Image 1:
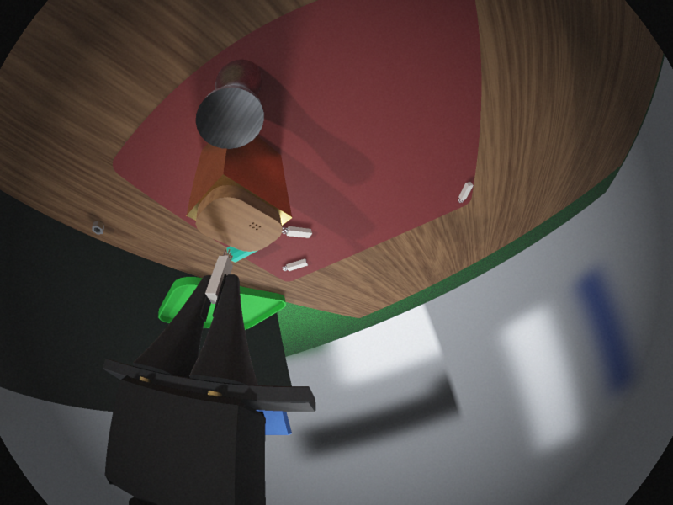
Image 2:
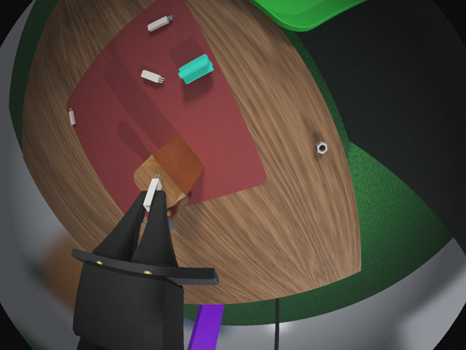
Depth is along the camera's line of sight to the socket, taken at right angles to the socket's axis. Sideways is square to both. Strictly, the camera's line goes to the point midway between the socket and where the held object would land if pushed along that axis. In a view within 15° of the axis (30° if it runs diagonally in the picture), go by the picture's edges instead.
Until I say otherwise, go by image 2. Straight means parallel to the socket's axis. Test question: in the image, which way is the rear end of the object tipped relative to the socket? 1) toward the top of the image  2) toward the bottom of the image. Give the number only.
2
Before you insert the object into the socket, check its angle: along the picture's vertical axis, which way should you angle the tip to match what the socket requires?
Down
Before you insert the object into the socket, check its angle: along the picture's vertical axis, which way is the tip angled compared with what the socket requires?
Up
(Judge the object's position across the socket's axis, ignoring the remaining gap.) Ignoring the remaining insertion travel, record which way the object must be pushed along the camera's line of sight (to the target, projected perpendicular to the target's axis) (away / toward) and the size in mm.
Away, 25.3 mm
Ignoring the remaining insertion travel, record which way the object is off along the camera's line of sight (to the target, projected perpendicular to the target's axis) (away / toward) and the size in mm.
Toward, 25.3 mm
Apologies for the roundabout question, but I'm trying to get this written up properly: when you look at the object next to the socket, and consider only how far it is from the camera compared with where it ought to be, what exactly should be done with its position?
Move it farther from the camera
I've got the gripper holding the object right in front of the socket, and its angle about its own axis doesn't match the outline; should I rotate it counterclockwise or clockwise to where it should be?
Rotate it 35° counterclockwise.
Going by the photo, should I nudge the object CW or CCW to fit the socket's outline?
Nudge it 35° CCW.
